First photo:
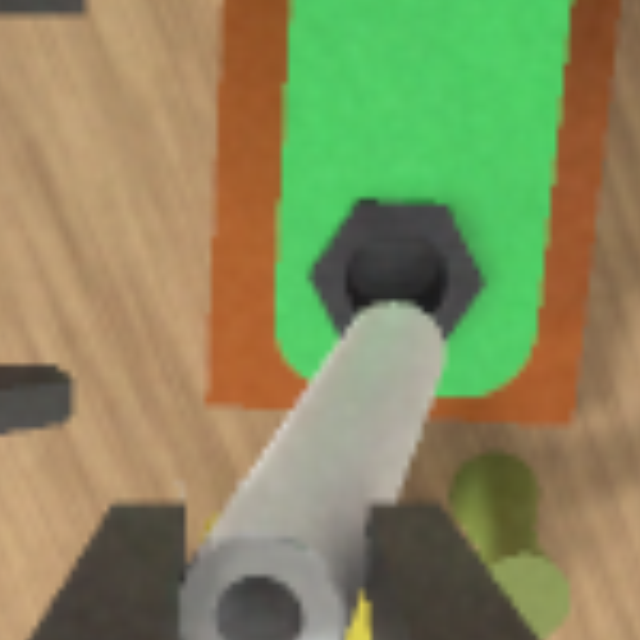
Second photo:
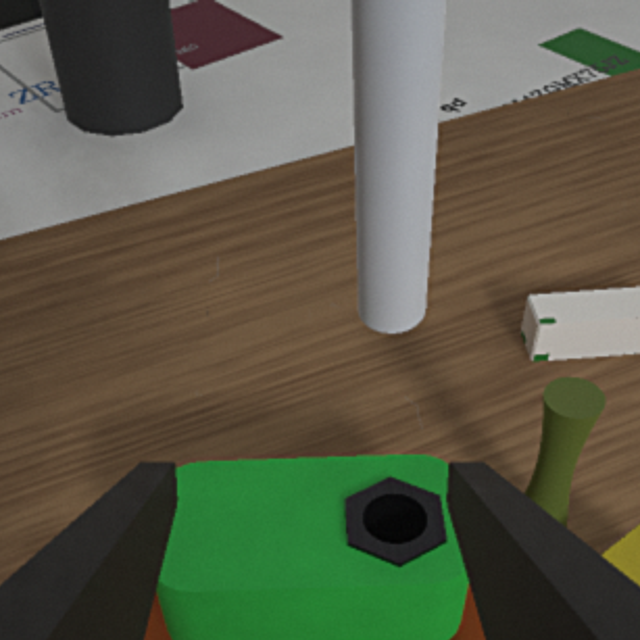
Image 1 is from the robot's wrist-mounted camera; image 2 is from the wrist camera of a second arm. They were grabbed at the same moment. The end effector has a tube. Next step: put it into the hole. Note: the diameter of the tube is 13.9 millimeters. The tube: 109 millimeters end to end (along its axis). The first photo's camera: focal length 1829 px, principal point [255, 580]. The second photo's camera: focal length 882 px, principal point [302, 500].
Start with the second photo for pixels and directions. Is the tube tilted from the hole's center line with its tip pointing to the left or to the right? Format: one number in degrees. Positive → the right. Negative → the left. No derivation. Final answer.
+1.3

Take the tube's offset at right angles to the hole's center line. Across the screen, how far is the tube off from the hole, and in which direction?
4.1 mm to the left

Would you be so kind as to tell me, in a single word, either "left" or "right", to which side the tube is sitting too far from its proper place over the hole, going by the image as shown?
left

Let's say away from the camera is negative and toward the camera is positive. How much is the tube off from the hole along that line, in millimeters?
+3.7 mm

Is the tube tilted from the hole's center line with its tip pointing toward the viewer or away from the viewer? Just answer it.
away

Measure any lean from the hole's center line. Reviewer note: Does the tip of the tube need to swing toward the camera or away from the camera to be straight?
The tip needs to swing 7.7° toward the camera.
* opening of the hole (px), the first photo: [396, 280]
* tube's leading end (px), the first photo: [393, 354]
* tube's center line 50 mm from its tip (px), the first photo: [349, 440]
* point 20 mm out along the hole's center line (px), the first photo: [400, 305]
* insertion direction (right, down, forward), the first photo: [0.04, -0.35, 0.93]
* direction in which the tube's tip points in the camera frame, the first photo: [0.17, -0.30, 0.94]
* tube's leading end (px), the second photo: [391, 308]
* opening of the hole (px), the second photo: [394, 518]
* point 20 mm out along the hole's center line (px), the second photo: [398, 468]
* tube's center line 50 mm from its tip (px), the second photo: [396, 79]
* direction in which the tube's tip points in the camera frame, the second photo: [0.07, 0.54, 0.84]
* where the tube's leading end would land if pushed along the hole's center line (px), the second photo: [379, 527]
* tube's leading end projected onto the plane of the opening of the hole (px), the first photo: [380, 253]
